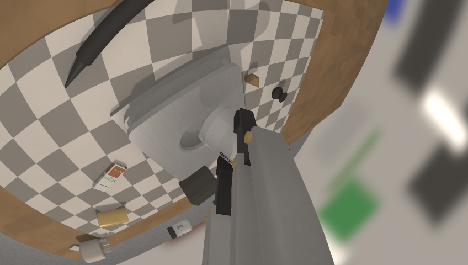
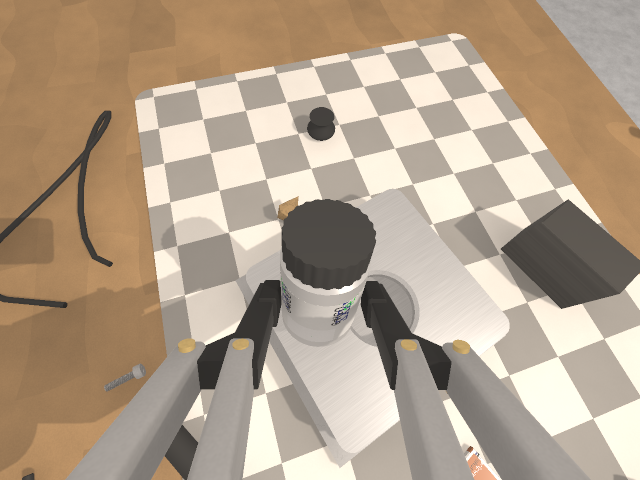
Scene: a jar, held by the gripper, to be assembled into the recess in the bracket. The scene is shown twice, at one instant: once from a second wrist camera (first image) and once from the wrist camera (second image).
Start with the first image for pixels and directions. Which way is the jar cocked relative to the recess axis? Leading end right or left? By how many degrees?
Left, 12.0 deg

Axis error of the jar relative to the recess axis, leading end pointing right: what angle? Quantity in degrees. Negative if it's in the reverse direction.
-12.0

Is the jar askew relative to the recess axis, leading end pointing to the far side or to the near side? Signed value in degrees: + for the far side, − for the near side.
-13.4

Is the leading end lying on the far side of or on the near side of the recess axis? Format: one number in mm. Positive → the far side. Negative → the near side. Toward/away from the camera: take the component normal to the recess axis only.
-32.2

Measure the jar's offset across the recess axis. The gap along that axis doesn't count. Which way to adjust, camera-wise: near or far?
Far.

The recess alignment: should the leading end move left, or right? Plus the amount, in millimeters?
Left, 18.2 mm

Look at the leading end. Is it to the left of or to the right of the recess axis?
Right

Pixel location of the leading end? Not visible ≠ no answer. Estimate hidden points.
[212, 121]

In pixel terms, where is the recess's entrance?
[198, 137]

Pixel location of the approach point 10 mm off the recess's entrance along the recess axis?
[204, 144]

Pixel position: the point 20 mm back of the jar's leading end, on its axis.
[232, 136]

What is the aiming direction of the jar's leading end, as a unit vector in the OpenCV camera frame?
[-0.79, -0.57, 0.24]

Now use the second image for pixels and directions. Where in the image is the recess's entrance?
[381, 307]

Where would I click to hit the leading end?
[317, 313]

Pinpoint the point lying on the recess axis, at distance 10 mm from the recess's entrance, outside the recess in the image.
[385, 303]

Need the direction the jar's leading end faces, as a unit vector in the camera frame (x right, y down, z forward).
[-0.07, 0.65, 0.75]

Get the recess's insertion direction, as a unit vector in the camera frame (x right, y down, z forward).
[-0.04, 0.39, 0.92]

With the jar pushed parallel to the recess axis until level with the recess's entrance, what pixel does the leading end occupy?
[316, 320]

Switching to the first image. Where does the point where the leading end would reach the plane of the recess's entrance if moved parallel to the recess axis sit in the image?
[200, 107]
